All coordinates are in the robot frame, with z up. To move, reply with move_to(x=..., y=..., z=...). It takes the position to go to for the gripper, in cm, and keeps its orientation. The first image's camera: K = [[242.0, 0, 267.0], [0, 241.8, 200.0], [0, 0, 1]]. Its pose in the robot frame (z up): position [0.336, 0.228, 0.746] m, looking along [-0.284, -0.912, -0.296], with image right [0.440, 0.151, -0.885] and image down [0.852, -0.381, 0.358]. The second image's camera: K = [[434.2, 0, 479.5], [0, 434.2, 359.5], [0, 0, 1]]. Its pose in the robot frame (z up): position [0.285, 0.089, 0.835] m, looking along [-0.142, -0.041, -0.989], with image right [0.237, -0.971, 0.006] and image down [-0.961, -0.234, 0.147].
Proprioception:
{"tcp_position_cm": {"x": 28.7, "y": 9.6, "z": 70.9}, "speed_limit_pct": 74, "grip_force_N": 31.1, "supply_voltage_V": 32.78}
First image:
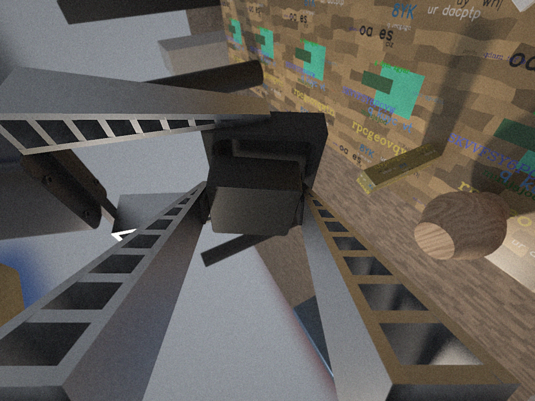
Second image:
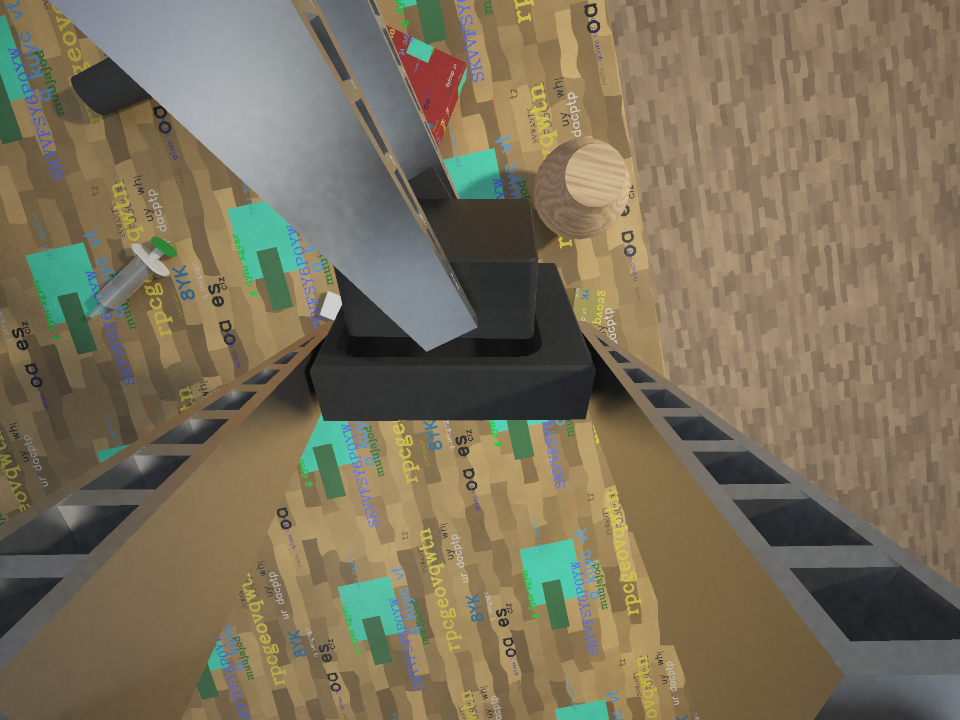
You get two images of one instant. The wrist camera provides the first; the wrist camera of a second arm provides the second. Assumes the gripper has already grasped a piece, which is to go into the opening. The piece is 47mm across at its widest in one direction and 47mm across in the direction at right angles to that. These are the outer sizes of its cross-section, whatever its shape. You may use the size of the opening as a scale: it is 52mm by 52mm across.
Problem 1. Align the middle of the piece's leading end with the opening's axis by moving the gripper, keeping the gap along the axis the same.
move_to(x=28.9, y=9.9, z=70.4)

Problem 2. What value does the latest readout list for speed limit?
74%
